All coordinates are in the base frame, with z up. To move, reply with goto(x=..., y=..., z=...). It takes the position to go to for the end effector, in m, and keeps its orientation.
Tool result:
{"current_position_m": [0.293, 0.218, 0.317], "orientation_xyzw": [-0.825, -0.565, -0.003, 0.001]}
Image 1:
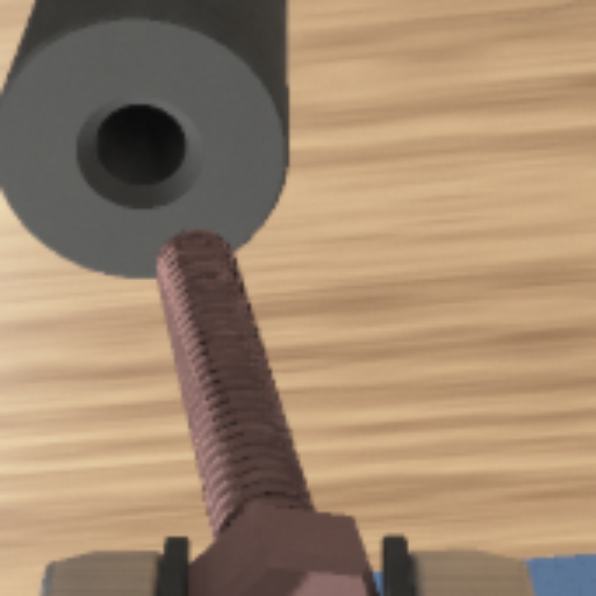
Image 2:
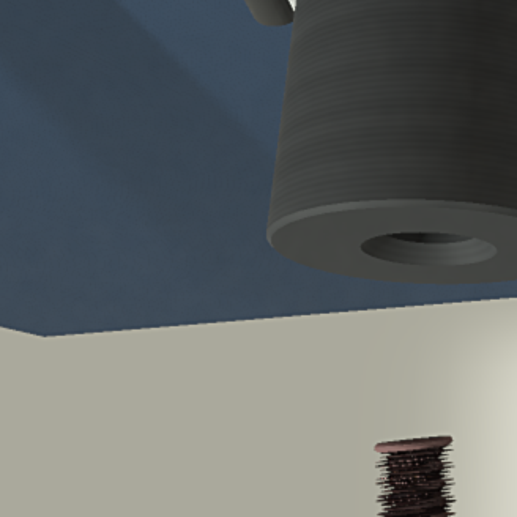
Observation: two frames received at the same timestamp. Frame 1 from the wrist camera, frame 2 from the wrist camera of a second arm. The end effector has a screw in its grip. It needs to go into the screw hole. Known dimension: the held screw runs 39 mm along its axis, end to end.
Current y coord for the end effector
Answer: 0.218
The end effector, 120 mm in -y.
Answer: goto(x=0.293, y=0.098, z=0.317)
